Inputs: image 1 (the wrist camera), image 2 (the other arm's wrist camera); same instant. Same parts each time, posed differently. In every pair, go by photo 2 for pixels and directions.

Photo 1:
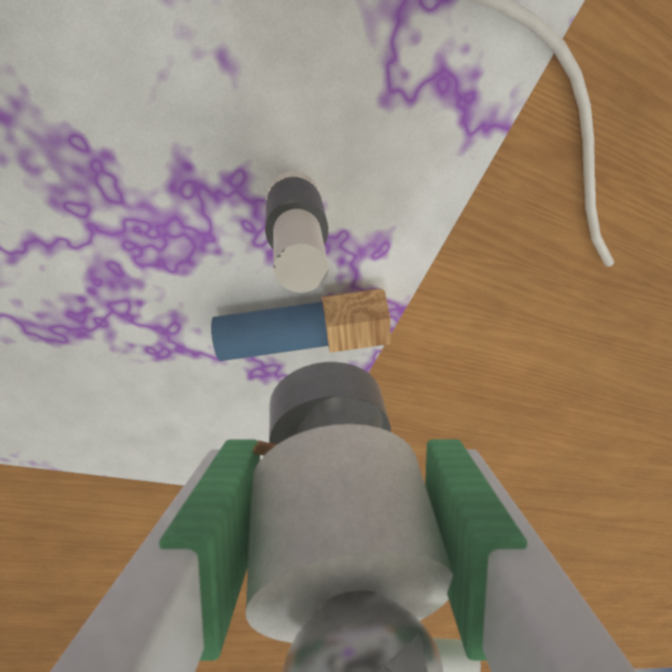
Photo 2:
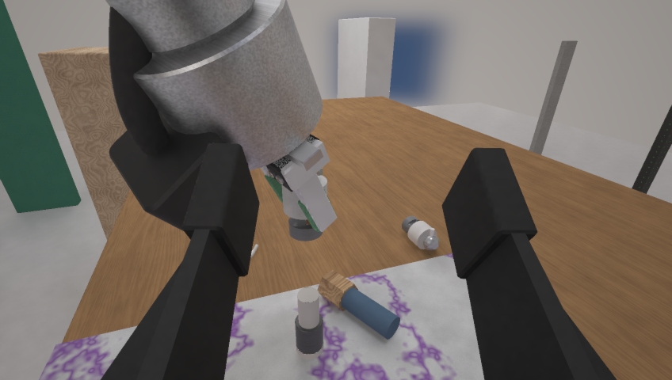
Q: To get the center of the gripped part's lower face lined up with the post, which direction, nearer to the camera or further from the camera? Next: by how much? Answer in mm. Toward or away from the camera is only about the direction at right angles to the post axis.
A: nearer, 3.1 mm
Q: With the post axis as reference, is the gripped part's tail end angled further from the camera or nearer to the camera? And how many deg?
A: 0 degrees
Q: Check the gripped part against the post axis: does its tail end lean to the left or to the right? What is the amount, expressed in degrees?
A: 0 degrees

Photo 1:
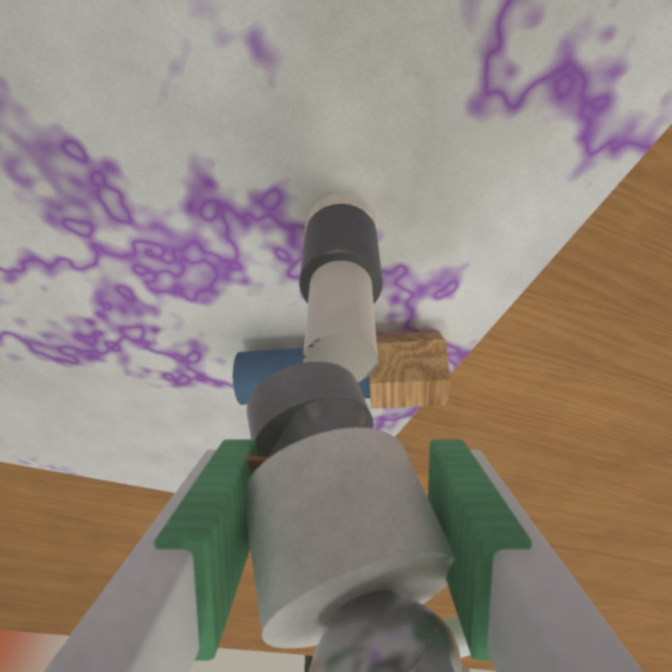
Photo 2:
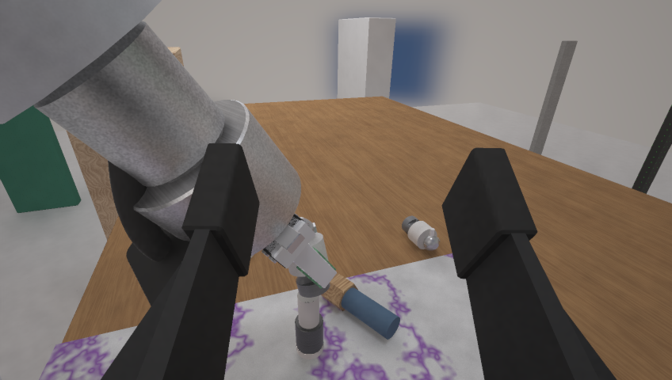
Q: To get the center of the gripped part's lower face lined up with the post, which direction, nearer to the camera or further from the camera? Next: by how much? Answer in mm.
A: further, 6.1 mm
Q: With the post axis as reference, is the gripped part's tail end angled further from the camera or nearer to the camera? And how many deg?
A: further, 13 degrees
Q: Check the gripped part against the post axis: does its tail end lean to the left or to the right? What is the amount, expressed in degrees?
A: left, 11 degrees

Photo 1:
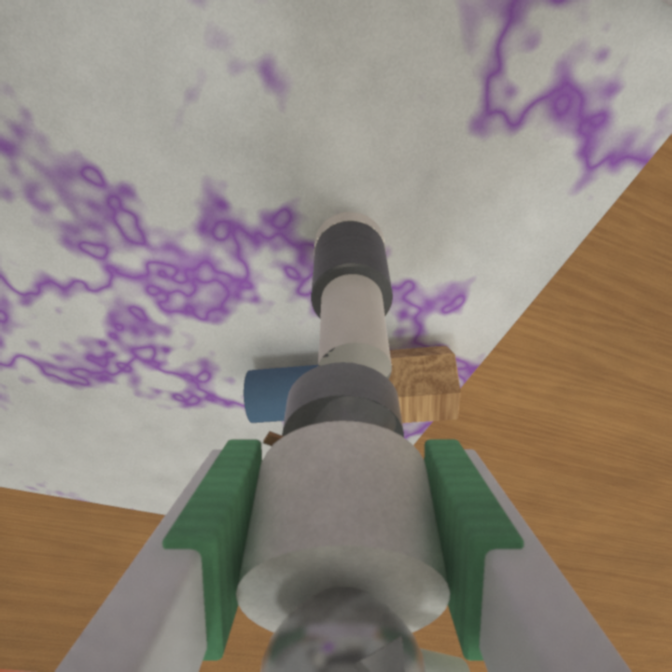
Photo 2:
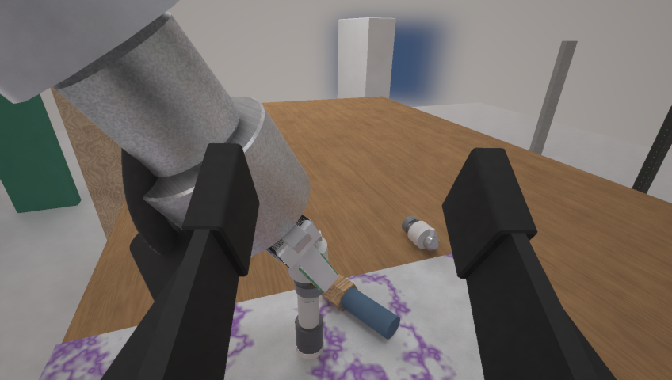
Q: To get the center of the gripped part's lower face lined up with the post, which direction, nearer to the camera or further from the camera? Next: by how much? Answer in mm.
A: further, 2.0 mm
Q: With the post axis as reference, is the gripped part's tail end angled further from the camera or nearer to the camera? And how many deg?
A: nearer, 3 degrees
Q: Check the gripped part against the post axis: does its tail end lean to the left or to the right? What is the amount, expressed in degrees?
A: left, 4 degrees
